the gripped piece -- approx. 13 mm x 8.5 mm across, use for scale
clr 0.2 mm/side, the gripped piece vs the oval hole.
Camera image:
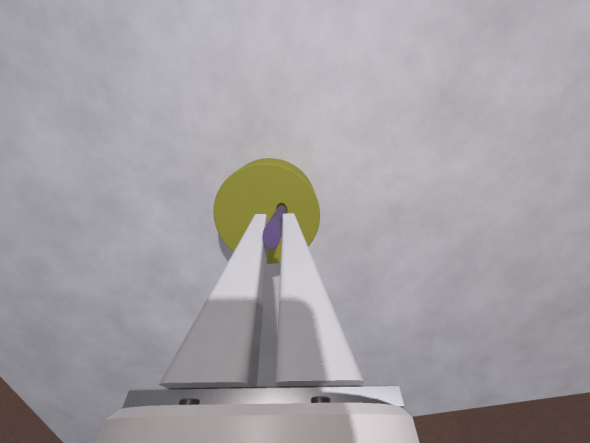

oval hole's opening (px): [281, 210]
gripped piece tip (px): [281, 214]
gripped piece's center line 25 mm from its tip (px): [278, 220]
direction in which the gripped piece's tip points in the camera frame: [0.01, -0.19, 0.98]
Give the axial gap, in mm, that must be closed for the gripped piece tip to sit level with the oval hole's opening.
Unclear from this far: about 3 to 22 mm. A closer look would help.
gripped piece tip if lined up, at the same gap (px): [281, 216]
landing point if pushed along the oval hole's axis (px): [282, 209]
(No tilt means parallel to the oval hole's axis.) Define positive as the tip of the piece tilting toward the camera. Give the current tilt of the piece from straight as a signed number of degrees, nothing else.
-9
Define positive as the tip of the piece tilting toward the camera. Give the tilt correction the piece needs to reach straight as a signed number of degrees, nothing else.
9
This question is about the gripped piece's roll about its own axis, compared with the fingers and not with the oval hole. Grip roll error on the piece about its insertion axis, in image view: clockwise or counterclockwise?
clockwise
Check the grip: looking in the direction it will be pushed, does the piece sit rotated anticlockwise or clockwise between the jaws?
It sits rotated clockwise between the jaws.
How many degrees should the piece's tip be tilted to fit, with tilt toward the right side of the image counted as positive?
-3°
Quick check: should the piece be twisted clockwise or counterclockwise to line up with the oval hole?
counterclockwise
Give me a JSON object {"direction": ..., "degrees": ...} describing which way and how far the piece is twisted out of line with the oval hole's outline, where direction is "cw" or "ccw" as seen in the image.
{"direction": "cw", "degrees": 6}
